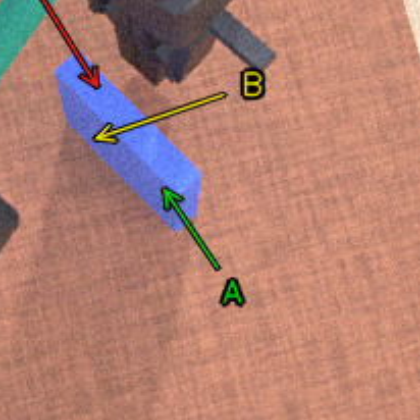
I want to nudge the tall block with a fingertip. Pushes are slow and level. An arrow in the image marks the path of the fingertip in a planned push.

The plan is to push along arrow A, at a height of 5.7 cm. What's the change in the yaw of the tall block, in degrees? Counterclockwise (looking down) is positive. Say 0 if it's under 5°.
0
